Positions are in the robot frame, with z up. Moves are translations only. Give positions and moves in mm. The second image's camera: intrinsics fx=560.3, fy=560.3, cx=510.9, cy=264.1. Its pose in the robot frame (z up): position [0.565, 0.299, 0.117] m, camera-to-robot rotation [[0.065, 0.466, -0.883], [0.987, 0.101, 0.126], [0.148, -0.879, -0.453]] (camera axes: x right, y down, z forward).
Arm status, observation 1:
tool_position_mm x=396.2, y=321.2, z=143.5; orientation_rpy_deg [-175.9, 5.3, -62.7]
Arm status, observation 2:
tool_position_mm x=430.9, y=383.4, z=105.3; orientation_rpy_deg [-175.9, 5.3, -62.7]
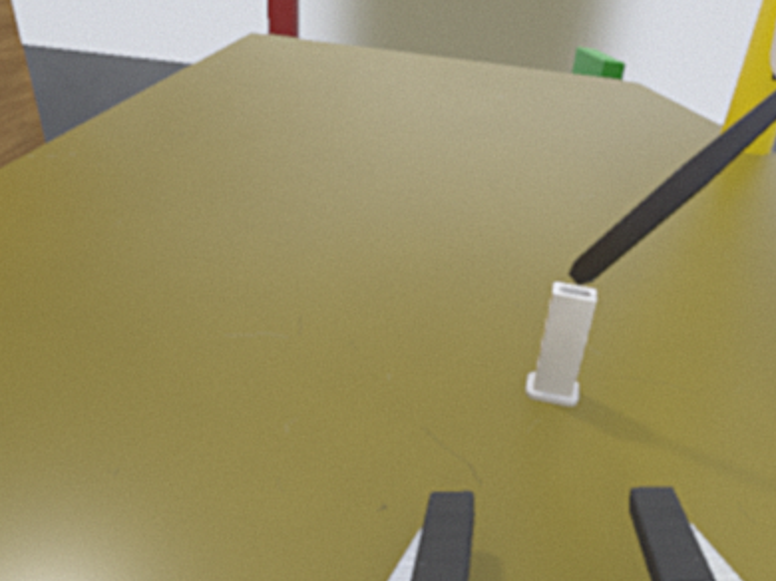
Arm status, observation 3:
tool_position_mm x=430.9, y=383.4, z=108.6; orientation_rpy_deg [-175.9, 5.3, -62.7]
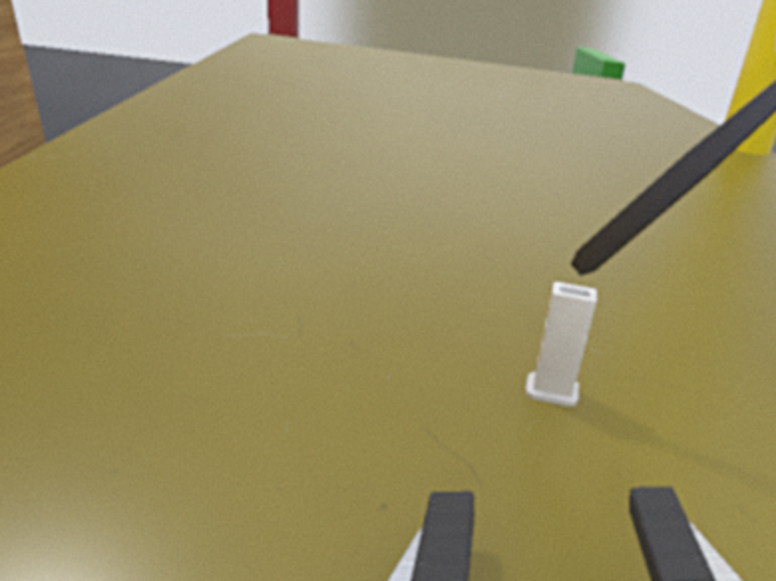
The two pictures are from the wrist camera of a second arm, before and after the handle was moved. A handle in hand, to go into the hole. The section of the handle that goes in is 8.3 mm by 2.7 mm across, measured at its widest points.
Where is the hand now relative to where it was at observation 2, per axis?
x=0.0, y=0.0, z=3.3

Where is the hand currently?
x=430.9, y=383.4, z=108.6
